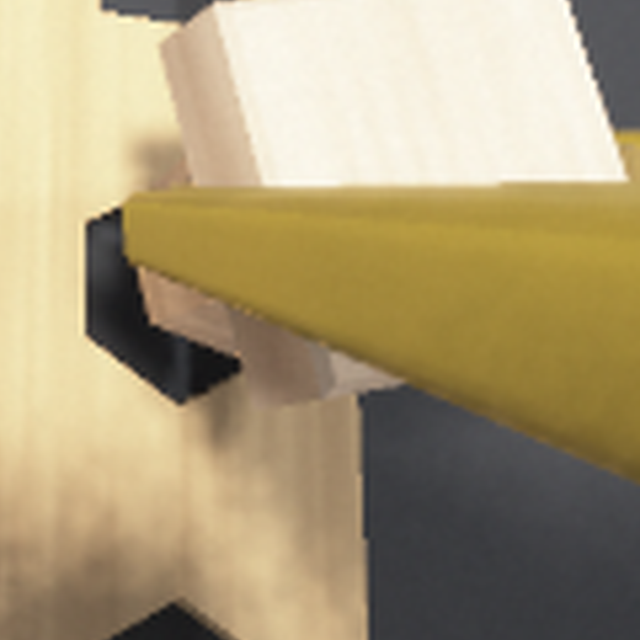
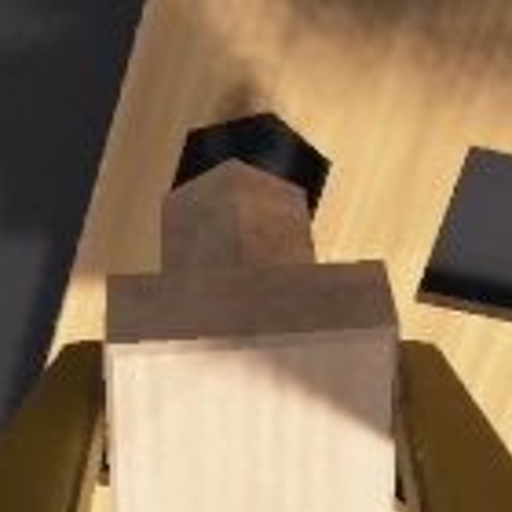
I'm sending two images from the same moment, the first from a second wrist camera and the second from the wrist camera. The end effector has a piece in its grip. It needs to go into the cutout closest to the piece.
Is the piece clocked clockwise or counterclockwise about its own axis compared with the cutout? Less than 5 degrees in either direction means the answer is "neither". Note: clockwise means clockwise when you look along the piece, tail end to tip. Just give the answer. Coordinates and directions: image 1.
counterclockwise

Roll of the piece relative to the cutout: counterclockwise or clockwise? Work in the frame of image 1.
counterclockwise

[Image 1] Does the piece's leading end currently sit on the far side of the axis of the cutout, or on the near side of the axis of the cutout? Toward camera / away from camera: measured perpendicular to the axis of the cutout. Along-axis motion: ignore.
far side

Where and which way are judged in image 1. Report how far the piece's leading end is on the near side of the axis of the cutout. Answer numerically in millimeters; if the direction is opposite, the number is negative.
-3.0
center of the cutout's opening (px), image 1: (178, 290)
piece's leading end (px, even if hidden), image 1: (219, 255)
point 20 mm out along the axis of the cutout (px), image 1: (281, 259)
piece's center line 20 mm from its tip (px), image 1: (318, 216)
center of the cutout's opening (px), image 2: (249, 182)
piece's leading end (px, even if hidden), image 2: (232, 222)
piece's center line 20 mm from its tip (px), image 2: (241, 324)
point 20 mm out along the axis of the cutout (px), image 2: (251, 275)
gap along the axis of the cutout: 5.6 mm
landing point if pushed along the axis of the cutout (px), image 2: (232, 198)
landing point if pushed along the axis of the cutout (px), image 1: (193, 264)
